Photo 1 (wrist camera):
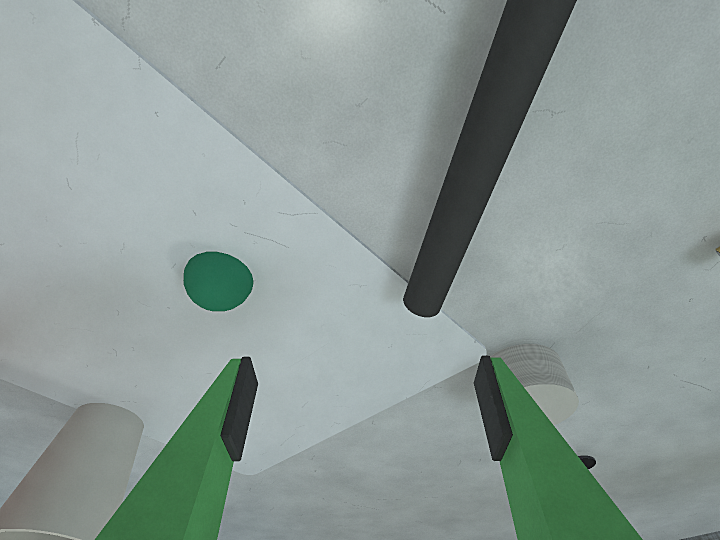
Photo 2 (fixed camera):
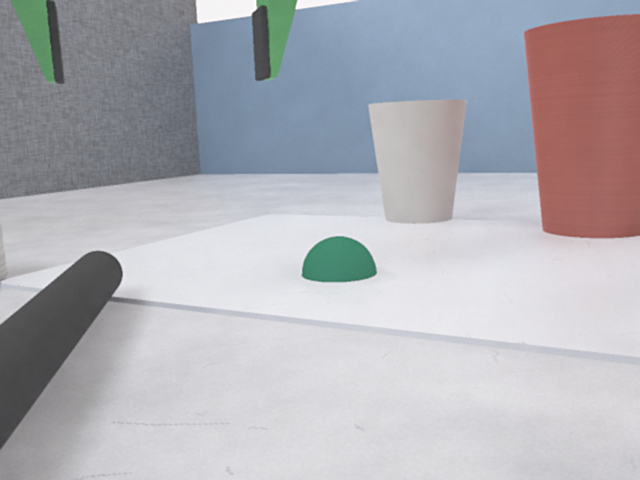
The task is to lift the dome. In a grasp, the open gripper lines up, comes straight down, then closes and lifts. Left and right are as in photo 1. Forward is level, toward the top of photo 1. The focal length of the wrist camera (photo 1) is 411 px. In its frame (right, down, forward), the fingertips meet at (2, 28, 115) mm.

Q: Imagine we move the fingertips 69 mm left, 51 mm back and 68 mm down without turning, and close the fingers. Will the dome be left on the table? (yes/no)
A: yes
